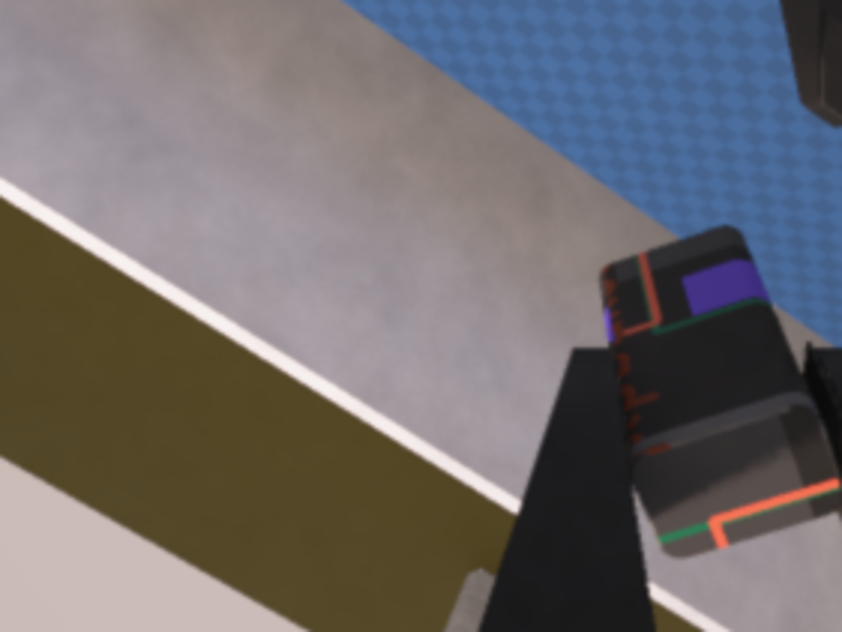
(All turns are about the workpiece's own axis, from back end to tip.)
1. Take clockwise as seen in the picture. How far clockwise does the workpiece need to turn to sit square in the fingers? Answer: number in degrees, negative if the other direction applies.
21
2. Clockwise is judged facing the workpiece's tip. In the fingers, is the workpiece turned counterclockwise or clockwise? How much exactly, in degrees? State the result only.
Clockwise, 21°
